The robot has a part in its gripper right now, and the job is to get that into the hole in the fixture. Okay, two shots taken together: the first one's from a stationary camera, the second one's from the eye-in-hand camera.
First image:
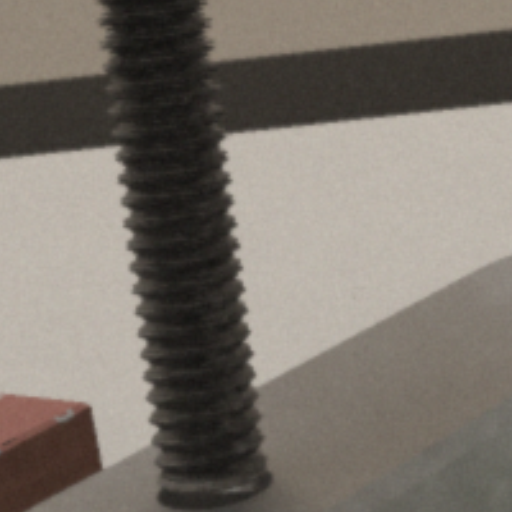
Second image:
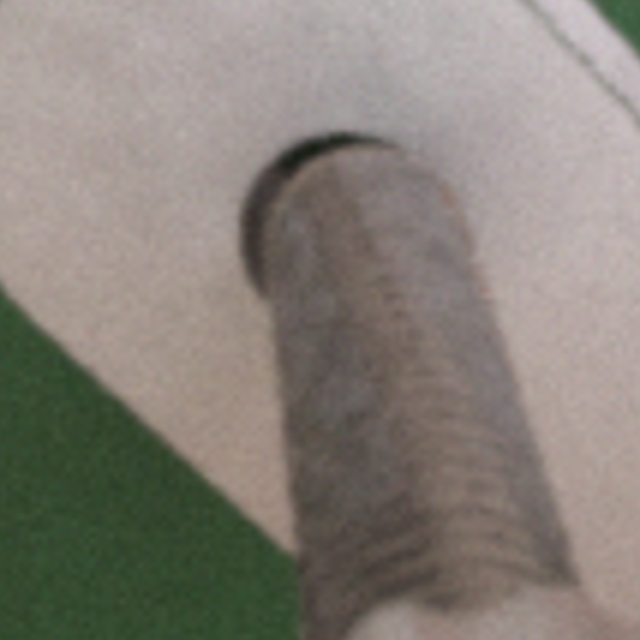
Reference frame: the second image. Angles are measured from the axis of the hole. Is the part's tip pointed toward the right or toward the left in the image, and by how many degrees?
Toward the left, 5°

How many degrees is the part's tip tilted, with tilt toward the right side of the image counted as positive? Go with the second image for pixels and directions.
-5°

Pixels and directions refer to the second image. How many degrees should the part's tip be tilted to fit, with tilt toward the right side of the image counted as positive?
5°

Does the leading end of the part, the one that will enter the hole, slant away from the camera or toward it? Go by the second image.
toward

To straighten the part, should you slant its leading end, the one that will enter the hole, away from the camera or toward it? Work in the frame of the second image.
away

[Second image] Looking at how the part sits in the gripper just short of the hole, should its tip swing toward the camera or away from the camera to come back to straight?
Its tip should swing 2° away from the camera.

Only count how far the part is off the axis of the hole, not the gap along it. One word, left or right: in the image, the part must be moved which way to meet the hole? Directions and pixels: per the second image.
left

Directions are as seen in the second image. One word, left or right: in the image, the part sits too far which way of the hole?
right

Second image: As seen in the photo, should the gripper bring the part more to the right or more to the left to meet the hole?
It should bring it more to the left.
